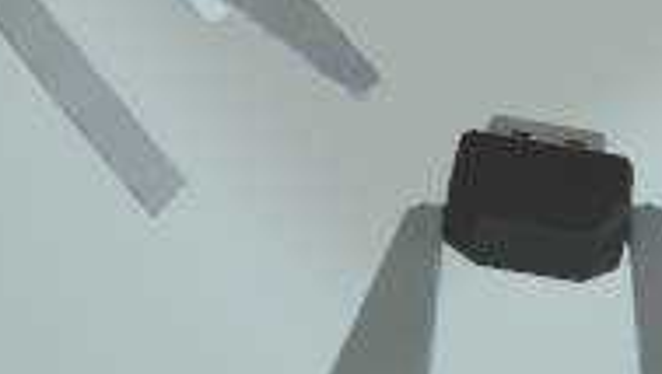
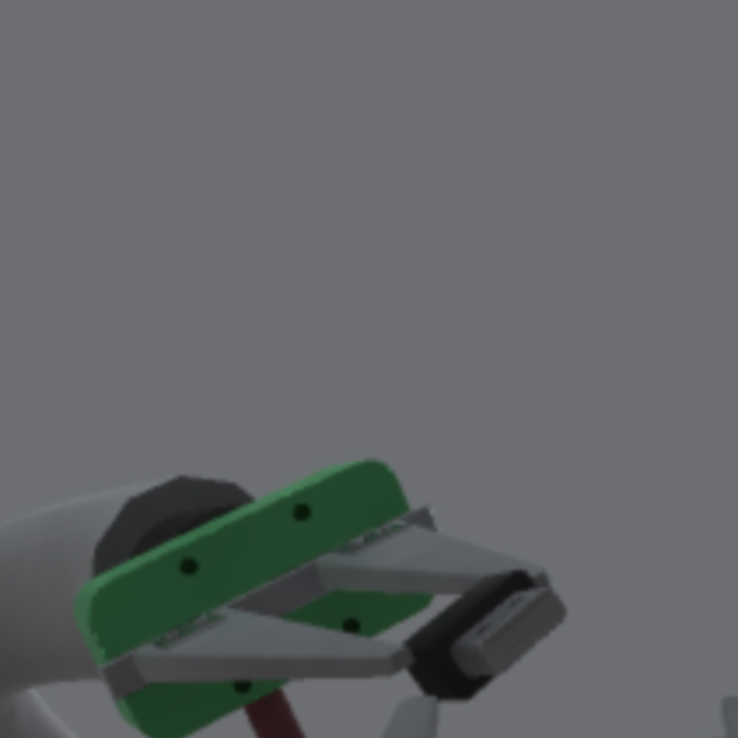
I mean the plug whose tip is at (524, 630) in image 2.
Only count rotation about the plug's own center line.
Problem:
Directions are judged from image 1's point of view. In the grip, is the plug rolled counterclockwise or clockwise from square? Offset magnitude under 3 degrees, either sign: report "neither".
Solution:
Clockwise
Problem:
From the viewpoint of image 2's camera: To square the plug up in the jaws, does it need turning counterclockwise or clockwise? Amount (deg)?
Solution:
9 degrees clockwise
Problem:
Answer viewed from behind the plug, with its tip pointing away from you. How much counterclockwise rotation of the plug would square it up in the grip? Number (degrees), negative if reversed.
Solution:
9
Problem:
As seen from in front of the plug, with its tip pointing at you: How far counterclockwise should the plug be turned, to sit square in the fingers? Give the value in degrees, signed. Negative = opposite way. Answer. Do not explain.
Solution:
-9
